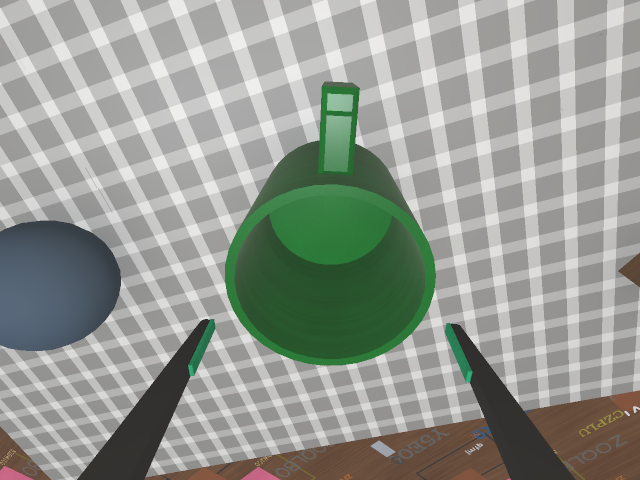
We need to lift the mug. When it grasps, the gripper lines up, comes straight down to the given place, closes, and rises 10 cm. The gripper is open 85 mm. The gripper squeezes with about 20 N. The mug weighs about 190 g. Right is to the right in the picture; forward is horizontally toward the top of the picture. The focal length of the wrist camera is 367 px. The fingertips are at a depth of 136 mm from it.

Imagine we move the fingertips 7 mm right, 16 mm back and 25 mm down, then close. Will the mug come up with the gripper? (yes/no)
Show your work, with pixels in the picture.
Open fingertips: [250, 316] and [440, 319]
Their height above the table: 57 mm
Way in: clear.
The fingers overlap it by 24 mm from their tips.
They only catch its edge, so the first finger pushes it aside.
Answer: no

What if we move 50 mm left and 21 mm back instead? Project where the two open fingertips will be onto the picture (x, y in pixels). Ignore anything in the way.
[97, 363] and [308, 367]

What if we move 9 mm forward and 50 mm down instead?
[242, 243] and [419, 245]

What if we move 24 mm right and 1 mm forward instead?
[278, 322] and [511, 326]

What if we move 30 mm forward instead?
[204, 250] and [458, 253]

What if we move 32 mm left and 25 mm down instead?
[158, 285] and [353, 288]

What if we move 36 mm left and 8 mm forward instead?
[115, 304] and [347, 308]

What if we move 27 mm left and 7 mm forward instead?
[139, 307] and [371, 311]
